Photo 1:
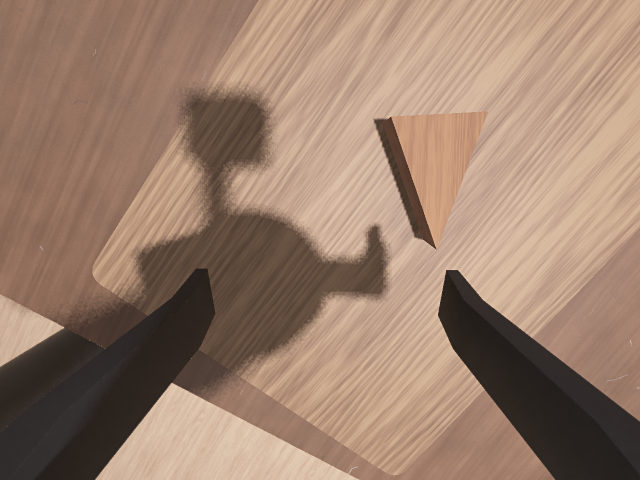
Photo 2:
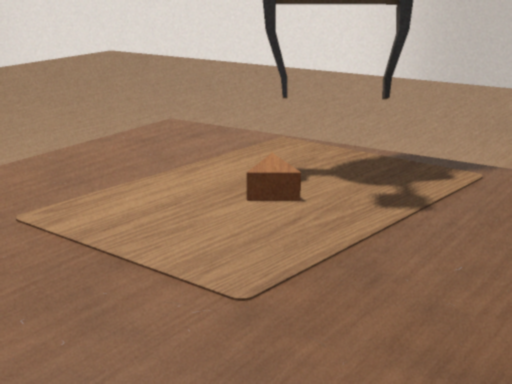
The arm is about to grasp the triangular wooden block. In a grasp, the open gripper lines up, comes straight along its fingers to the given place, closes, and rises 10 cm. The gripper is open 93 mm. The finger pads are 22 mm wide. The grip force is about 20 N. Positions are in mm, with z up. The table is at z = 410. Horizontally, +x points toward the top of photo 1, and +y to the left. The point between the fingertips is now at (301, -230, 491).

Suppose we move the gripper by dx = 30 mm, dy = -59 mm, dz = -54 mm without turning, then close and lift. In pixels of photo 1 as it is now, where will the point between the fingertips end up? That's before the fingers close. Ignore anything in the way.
(437, 205)

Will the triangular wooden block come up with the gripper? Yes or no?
No
